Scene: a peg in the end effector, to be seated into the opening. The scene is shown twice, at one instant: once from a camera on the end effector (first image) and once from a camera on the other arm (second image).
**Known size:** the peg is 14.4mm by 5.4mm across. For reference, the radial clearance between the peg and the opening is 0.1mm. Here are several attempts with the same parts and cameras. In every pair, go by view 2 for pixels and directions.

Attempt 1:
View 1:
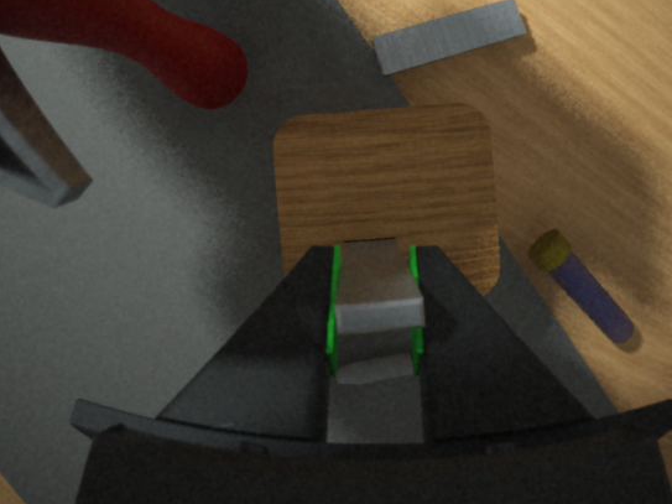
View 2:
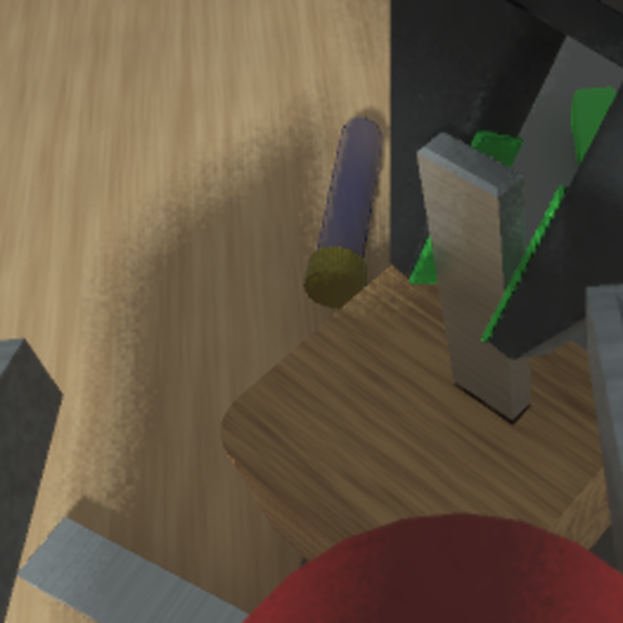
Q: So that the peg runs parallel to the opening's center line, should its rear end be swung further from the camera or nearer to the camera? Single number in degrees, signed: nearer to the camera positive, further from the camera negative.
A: 0
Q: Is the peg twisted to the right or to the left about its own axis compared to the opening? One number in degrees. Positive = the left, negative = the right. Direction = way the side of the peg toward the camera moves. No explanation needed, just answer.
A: 0
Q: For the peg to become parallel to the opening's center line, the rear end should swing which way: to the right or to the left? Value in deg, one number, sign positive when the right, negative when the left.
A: 0
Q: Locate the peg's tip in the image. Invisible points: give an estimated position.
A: [492, 392]
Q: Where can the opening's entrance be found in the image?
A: [492, 395]

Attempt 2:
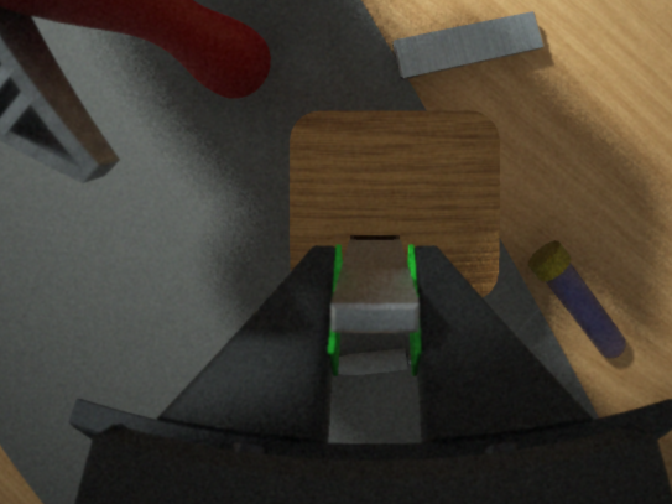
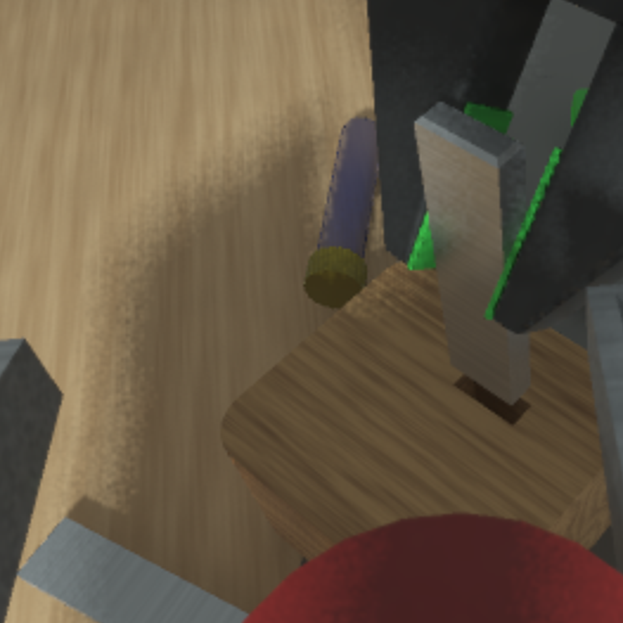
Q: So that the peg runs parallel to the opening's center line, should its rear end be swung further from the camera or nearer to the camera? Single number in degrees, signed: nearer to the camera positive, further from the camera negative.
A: 0
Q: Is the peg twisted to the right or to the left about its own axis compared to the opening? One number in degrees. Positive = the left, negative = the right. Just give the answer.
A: 0
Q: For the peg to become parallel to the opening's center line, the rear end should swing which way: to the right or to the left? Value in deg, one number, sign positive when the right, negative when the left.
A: 0
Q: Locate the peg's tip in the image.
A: [490, 377]
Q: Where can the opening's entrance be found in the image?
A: [492, 395]

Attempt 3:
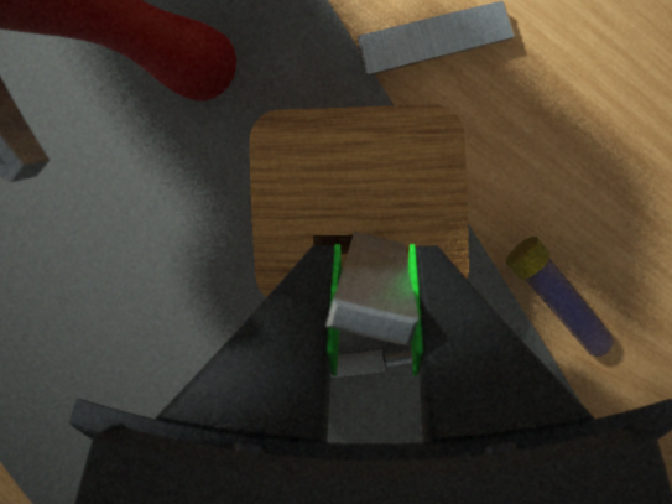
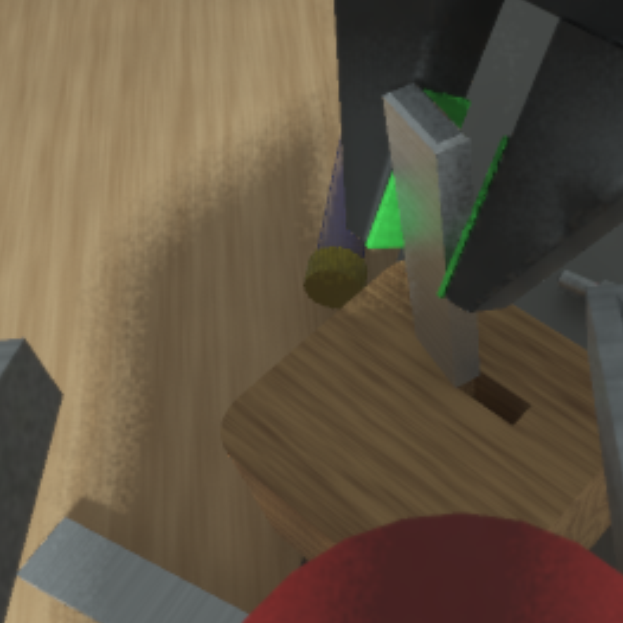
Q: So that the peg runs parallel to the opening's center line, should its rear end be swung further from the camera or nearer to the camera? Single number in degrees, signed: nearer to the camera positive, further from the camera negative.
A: 0
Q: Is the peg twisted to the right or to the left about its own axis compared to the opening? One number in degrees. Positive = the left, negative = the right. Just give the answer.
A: 17
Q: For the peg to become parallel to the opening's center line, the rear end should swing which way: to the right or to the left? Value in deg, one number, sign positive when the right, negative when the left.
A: -2
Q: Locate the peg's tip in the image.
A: [447, 358]
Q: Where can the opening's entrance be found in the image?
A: [492, 395]

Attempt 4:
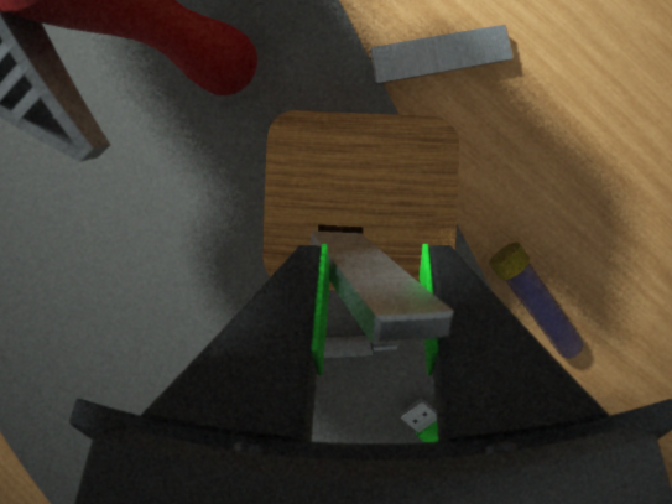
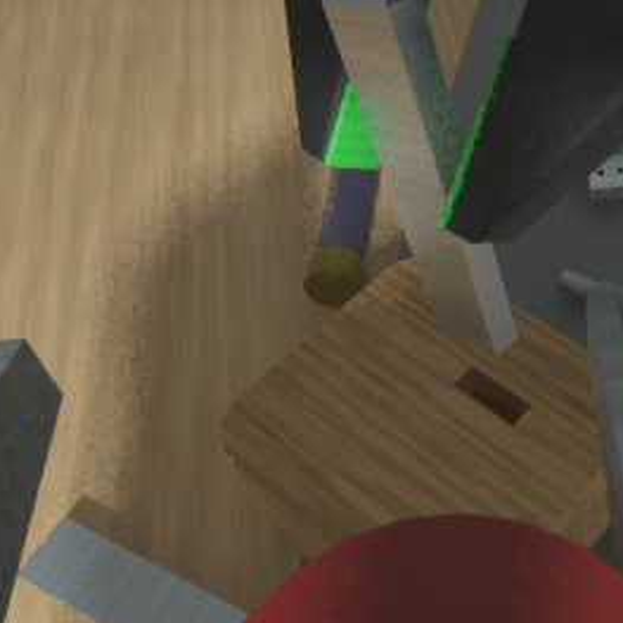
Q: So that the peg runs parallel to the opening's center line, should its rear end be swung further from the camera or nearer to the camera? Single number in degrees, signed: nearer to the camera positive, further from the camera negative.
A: 16
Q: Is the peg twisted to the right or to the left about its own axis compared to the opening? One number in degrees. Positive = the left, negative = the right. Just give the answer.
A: 4
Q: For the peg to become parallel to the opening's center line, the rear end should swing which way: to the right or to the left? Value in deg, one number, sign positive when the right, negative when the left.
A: 10
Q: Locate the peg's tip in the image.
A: [478, 337]
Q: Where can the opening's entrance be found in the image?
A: [492, 395]

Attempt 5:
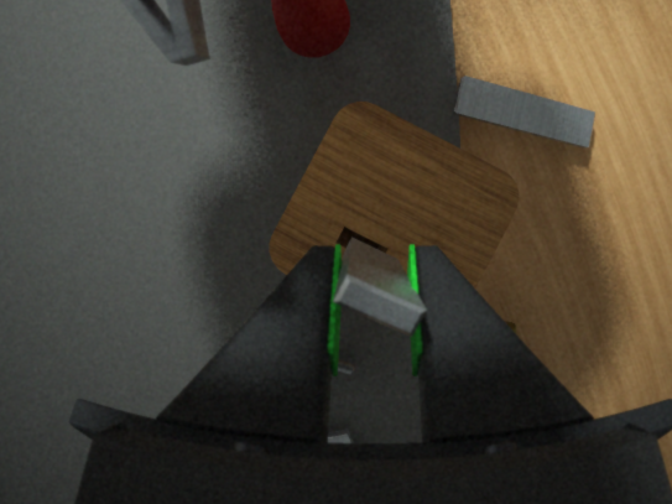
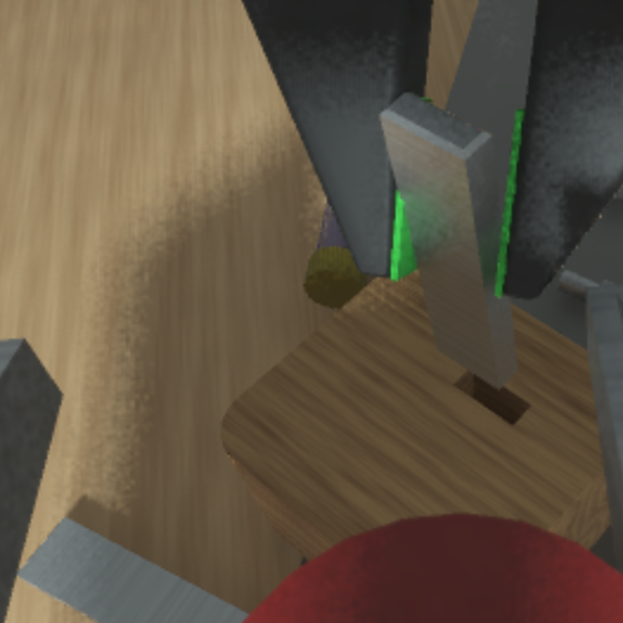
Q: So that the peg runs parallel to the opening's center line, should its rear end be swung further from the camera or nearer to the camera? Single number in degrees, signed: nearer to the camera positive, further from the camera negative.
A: -3
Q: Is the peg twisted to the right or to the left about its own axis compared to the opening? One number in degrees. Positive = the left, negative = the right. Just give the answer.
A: -1
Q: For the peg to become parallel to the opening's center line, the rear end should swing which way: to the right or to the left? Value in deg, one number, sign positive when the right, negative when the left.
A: 2
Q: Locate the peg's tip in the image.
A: [477, 362]
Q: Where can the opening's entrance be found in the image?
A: [492, 395]
